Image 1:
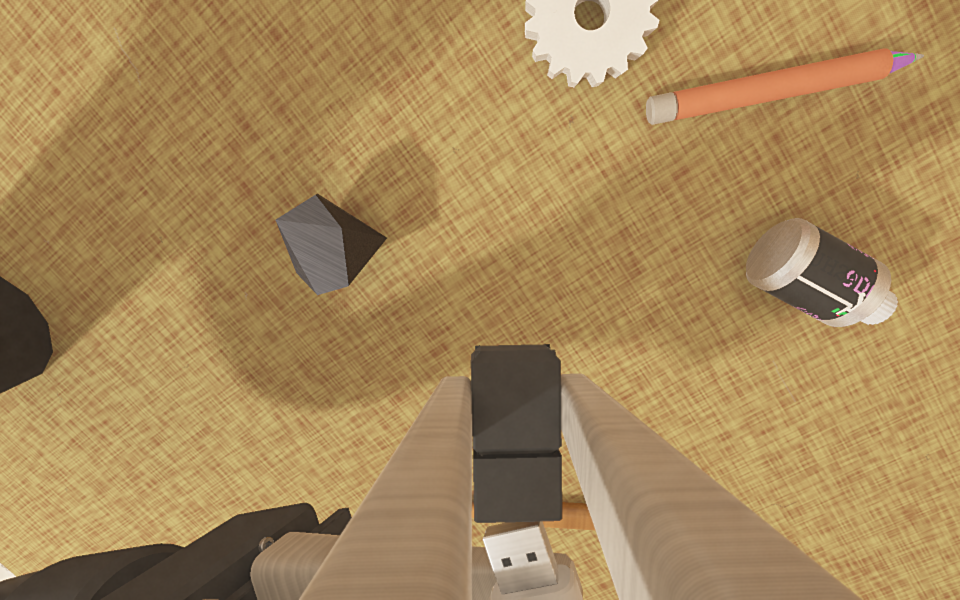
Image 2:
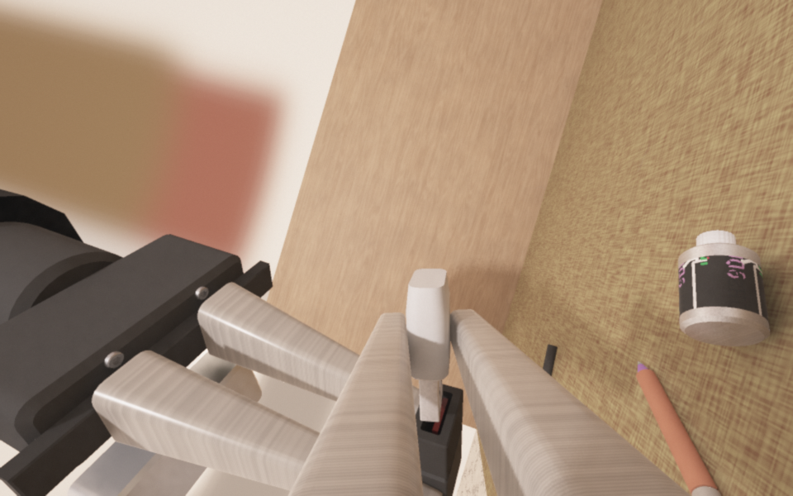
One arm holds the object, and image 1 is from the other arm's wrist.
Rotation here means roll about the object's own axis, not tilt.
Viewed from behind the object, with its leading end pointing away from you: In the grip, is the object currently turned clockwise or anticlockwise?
Clockwise
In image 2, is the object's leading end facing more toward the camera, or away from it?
Away
